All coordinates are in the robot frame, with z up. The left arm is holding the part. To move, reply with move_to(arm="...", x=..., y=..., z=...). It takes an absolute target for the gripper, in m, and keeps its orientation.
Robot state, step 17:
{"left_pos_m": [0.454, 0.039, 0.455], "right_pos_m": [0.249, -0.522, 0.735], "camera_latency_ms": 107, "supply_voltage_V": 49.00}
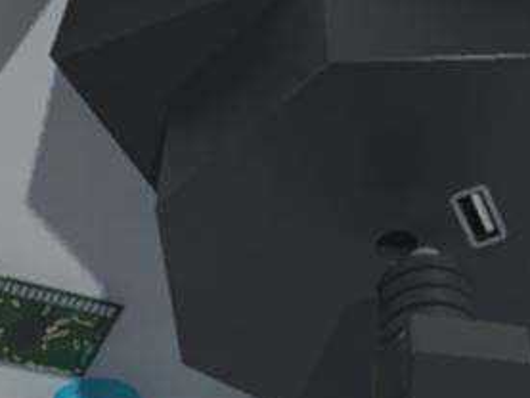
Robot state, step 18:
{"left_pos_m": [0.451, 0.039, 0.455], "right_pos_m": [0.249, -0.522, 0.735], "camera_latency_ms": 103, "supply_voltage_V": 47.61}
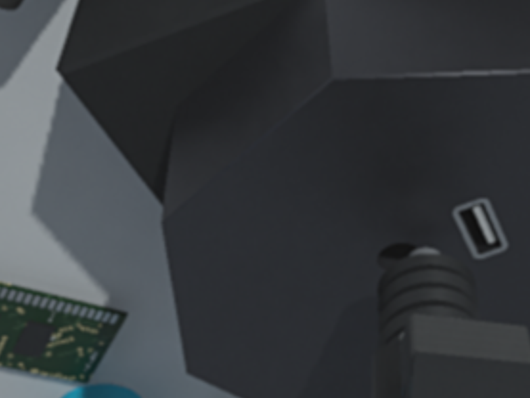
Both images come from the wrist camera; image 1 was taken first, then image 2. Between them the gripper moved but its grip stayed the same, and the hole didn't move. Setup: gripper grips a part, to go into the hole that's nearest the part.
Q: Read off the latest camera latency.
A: 103 ms
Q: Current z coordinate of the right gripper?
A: 0.735 m
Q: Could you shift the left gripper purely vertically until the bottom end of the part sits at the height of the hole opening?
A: move_to(arm="left", x=0.451, y=0.039, z=0.451)
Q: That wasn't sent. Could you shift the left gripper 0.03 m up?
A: move_to(arm="left", x=0.451, y=0.039, z=0.485)
